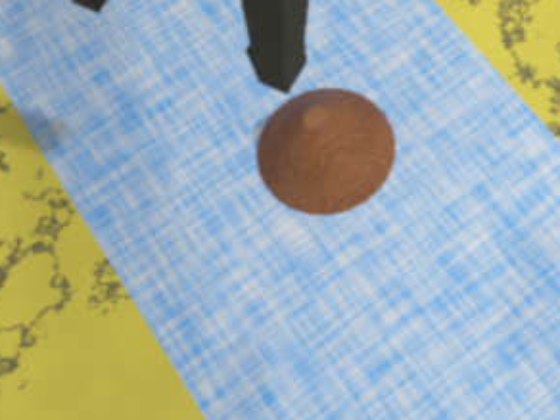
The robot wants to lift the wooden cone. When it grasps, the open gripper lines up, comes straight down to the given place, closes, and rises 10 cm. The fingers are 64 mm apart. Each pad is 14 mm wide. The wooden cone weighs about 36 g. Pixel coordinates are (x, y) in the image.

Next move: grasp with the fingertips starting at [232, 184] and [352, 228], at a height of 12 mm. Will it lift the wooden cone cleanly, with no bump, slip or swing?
No
